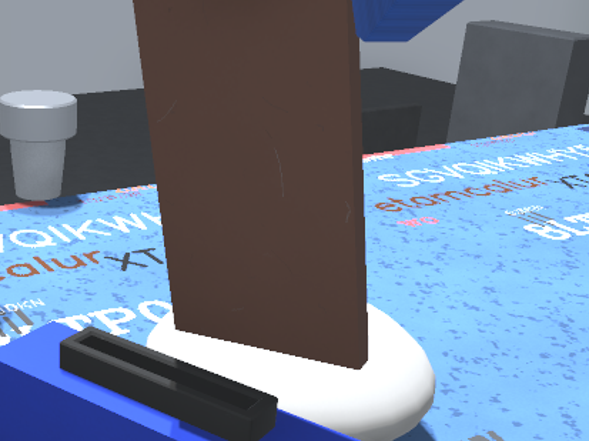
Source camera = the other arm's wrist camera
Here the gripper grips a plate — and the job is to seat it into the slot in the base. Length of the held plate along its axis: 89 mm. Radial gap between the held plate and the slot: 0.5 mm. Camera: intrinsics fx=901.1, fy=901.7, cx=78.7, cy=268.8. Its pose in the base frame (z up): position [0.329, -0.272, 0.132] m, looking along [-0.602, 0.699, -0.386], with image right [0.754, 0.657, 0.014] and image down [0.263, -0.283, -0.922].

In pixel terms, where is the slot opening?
[162, 367]
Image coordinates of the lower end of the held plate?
[266, 344]
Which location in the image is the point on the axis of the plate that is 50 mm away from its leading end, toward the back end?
[245, 95]
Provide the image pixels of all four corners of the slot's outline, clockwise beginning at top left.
[76, 340], [91, 332], [259, 397], [245, 408]
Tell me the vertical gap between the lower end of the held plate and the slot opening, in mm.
6 mm
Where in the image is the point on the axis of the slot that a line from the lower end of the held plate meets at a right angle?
[164, 340]
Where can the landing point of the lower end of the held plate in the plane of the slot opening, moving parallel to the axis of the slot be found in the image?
[263, 371]
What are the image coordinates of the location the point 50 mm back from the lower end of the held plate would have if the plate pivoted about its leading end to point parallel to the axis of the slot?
[292, 90]
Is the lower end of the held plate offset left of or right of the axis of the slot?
right
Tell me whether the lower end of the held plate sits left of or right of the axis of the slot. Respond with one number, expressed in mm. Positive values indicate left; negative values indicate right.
-20
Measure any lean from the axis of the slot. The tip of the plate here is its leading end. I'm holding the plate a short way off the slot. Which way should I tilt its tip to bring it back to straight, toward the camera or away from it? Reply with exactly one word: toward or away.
toward
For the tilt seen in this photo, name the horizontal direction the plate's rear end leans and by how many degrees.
Left, 9°
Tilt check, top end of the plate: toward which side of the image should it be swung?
Right
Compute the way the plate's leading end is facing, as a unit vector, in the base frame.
[0.11, 0.13, -0.99]
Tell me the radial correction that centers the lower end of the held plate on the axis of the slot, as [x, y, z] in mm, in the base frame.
[-15.7, -12.3, 0.0]
